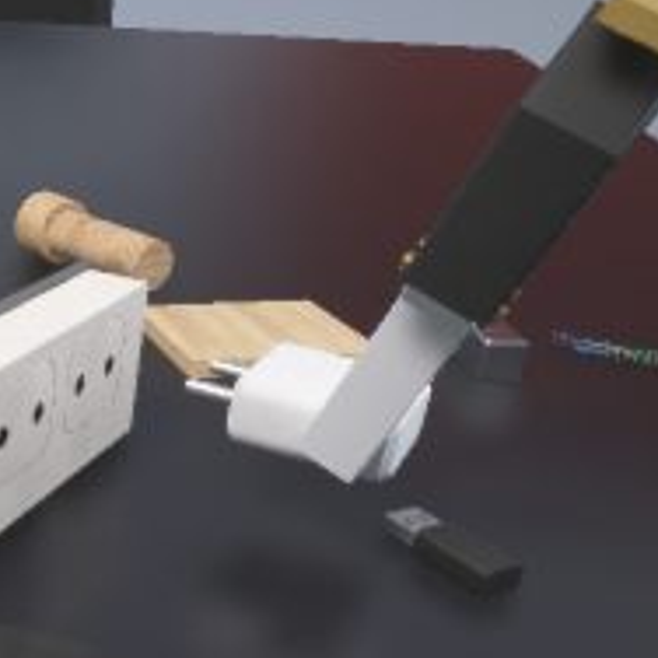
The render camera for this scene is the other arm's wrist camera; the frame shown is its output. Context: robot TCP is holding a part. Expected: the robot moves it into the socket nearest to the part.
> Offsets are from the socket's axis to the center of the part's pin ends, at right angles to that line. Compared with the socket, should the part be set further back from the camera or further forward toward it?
Further forward

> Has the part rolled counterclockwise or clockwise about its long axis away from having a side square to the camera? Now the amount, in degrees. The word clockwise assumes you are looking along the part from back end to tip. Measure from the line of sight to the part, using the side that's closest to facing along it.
counterclockwise, 23 degrees

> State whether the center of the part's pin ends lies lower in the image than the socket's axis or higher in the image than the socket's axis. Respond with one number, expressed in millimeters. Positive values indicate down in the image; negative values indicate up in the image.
-7.8

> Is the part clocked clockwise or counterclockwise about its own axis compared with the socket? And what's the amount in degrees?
0 degrees

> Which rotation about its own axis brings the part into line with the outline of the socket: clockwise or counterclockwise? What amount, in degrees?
0 degrees

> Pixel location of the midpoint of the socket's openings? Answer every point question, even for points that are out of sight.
[94, 375]

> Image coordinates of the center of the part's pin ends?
[199, 374]

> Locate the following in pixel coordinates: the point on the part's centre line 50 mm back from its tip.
[376, 421]

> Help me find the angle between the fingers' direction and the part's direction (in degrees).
70 degrees

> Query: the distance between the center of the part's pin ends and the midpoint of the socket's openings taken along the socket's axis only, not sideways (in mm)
26.2 mm

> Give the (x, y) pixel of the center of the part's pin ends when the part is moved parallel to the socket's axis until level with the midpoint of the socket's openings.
[117, 354]
